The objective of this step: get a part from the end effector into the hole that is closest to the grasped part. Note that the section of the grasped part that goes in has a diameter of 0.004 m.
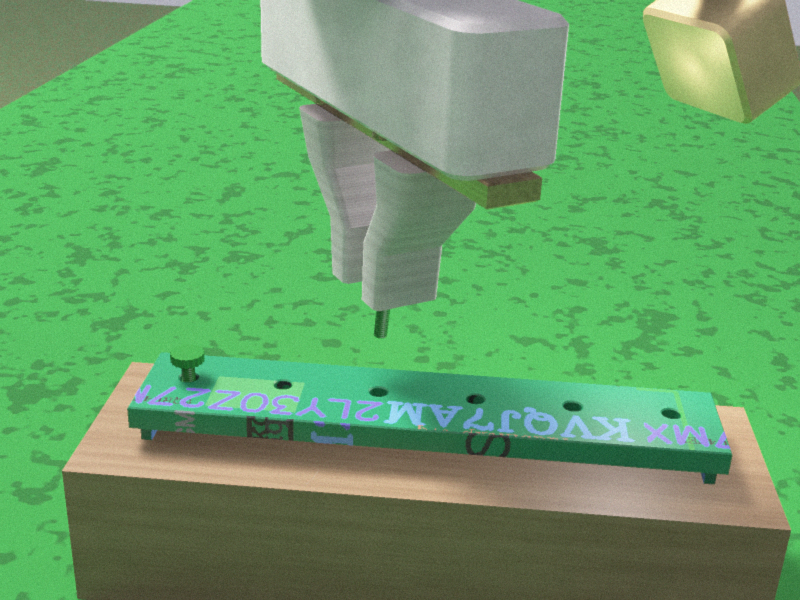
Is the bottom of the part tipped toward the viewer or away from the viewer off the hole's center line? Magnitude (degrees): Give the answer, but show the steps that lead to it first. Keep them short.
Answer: If it were straight, the part would be seen about 62° from end-on
It's seen about 63° from end-on
Its upper end leans 63 - 62 = 1° away from the viewer, so its bottom points toward the viewer
Answer: Toward, 1 deg
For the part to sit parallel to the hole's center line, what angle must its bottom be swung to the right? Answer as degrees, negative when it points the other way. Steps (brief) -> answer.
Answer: Bottom at (380, 335)
10 mm back along its center line: (383, 304)
If it were straight, that would be at (381, 304)
The difference has a component of 2.6 px to the right
At about 3.56 px/mm, that's 2.6 / 3.56 = 0.7 mm
Its upper end leans asin(0.7 / 10) = 4° that way, so its bottom points to the left
Answer: 4
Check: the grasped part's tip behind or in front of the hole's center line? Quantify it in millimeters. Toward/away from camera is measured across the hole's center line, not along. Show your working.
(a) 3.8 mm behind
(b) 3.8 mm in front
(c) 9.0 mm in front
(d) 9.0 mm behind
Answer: Bottom at (380, 335), hole at (378, 391)
Gap along the axis ≈ 13.0 mm
Pushed straight in, it lands at (379, 375)
Its miss has a component of 15.9 px away from the viewer
Scale that way ≈ 1.76 px/mm
Offset = 15.9 / 1.76 = 9.0 mm
Answer: d
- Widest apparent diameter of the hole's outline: 19 px
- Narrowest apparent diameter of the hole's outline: 9 px
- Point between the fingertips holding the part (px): (383, 285)
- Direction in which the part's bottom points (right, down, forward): [-0.11, 0.90, 0.42]
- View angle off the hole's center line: 59 deg
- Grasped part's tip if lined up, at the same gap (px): (379, 350)
